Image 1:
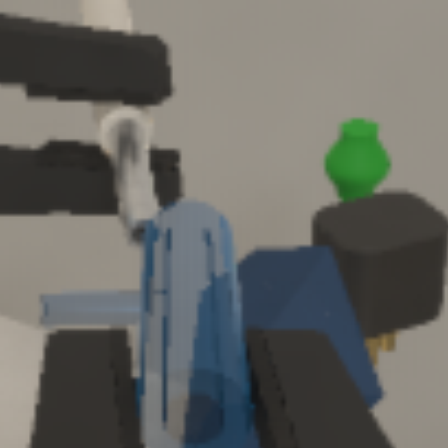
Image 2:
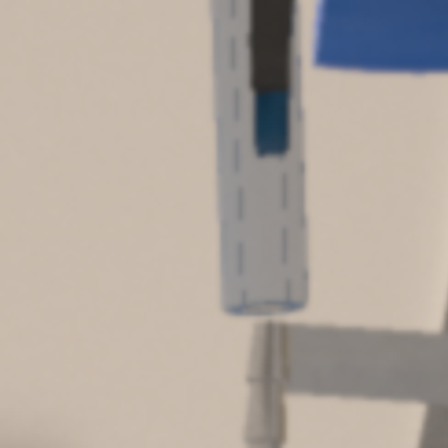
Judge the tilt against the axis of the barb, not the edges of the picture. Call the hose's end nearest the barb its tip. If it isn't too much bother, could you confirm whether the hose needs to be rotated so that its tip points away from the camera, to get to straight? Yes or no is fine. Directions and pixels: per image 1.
No

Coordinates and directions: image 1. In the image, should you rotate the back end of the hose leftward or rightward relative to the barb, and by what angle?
Rightward, 4°

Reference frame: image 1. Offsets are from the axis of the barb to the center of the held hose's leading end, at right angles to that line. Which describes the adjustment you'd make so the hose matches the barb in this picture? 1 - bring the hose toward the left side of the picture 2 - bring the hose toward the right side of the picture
1

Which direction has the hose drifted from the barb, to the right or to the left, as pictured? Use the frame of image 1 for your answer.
It has drifted to the right.
